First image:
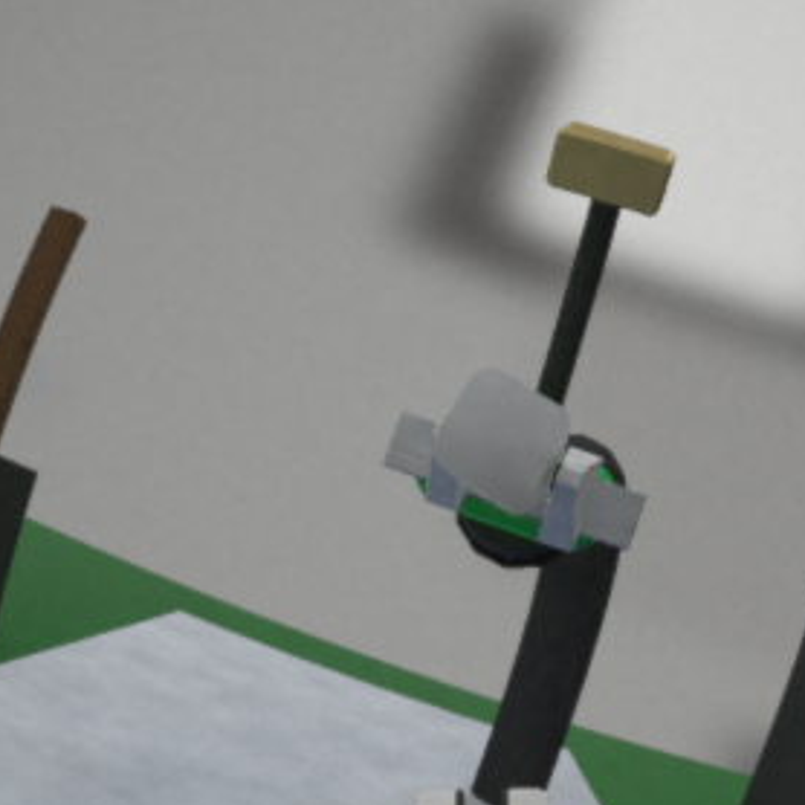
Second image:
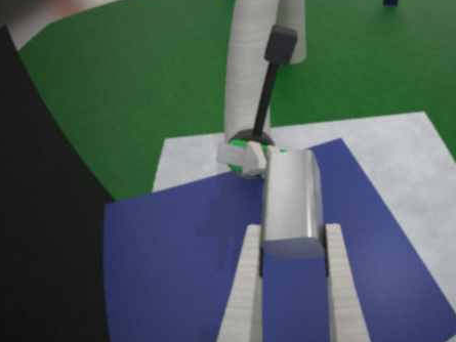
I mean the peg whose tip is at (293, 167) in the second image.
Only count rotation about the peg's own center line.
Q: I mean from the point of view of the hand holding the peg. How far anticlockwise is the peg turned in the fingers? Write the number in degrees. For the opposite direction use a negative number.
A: +12
